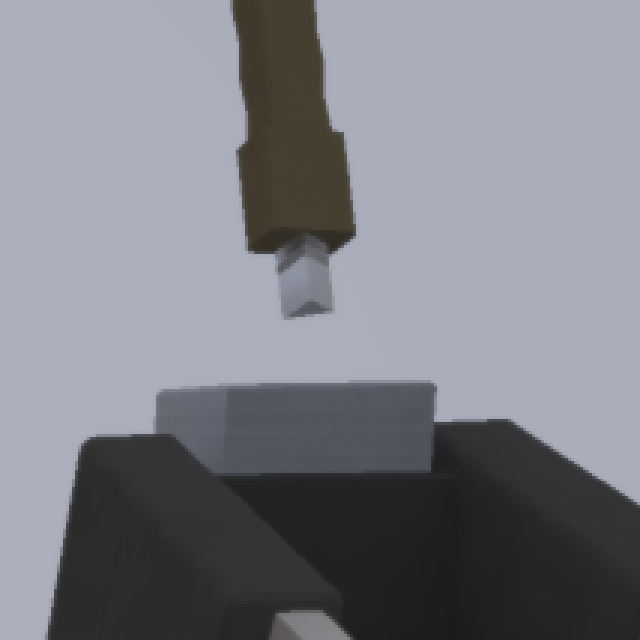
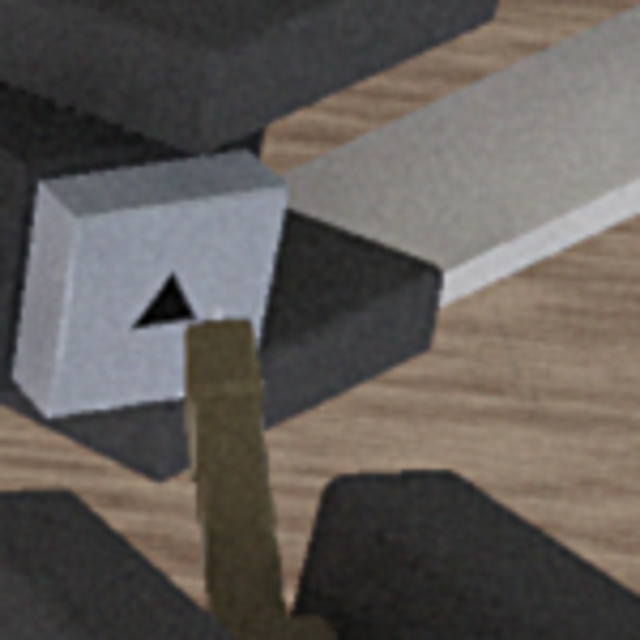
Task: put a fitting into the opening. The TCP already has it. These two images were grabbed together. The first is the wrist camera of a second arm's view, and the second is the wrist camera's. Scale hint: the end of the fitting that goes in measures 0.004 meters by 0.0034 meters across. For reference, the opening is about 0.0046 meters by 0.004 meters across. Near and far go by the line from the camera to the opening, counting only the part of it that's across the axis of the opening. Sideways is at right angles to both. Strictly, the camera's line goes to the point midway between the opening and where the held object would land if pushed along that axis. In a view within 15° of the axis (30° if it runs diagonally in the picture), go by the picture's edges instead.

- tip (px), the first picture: (309, 310)
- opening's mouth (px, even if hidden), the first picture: (288, 385)
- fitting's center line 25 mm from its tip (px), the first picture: (278, 45)
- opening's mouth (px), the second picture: (166, 307)
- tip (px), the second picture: (214, 328)
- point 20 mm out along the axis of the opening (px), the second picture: (292, 431)
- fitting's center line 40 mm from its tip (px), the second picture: (247, 627)
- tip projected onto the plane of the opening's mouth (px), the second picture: (177, 293)
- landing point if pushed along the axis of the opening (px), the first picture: (304, 384)

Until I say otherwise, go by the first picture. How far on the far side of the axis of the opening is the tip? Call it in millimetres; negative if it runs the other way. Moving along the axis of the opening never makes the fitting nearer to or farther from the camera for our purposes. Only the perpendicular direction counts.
0

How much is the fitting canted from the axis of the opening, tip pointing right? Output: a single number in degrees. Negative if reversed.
8

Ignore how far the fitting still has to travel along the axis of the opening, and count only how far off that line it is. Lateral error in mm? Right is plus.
1 mm

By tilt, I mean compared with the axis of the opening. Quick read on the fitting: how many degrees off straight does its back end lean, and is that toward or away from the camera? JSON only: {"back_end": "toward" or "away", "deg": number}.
{"back_end": "away", "deg": 20}

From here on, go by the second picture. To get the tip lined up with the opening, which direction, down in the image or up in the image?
down

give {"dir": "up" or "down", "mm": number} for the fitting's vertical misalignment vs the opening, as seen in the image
{"dir": "up", "mm": 1}
